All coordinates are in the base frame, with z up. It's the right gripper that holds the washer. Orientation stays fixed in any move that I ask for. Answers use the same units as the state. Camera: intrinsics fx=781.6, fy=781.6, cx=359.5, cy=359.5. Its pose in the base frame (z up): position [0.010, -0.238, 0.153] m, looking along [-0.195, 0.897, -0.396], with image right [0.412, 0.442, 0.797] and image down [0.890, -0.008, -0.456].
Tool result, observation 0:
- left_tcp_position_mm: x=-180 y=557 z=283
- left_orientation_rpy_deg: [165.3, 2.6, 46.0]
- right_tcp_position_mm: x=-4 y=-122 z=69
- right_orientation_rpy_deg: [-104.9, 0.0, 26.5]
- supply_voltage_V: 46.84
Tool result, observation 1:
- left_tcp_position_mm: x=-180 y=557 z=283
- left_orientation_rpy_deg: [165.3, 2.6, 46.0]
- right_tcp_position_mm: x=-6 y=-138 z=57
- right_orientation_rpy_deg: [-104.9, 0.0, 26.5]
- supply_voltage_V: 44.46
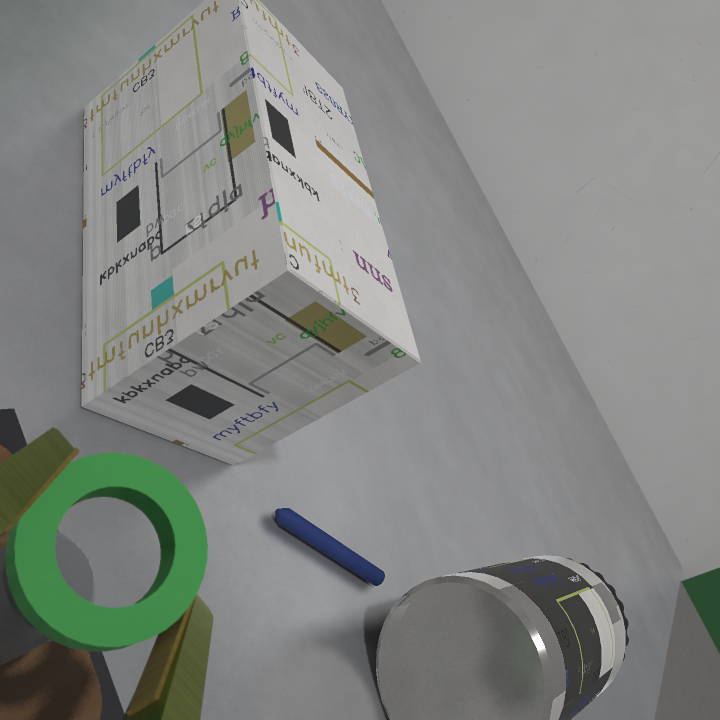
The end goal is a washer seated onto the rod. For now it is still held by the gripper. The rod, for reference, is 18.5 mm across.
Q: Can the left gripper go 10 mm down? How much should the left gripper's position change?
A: x=0 y=0 z=-10
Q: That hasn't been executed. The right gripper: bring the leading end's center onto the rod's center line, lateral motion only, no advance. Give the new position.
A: x=-6 y=-137 z=57
